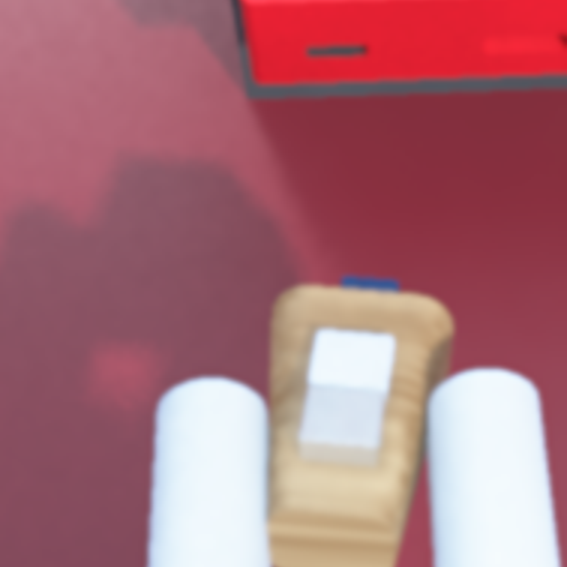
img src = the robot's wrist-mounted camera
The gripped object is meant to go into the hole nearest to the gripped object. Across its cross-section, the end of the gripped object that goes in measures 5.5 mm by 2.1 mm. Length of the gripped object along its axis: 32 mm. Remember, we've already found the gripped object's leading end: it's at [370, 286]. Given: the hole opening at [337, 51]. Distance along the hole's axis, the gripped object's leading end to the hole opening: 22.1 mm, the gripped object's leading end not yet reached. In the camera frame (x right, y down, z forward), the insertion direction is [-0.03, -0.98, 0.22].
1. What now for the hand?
Swing the gripped object's back end 7° to the right and 32° away from the viewer, pivoting on its tip. Shift the gripped object 2.3 mm to the left and 3.7 mm toward the viewer. Then guide it straight in.
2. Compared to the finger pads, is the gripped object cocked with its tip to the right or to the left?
right
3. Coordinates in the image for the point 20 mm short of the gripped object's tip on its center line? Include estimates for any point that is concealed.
[346, 440]
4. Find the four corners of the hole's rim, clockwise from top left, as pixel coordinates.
[305, 46], [368, 44], [368, 55], [306, 58]
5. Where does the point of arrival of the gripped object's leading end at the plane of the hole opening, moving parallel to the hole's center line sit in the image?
[362, 66]
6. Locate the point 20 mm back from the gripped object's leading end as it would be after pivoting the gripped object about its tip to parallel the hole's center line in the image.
[378, 497]
